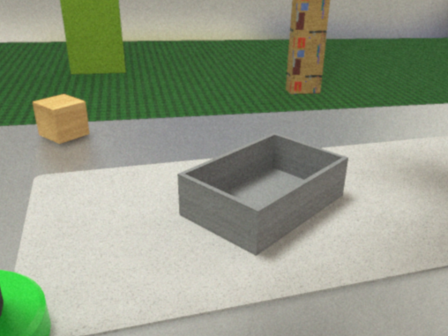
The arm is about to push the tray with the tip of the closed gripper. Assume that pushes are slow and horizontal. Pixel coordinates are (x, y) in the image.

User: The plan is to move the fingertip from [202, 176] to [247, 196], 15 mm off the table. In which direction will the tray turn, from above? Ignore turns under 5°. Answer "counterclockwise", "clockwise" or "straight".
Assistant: counterclockwise
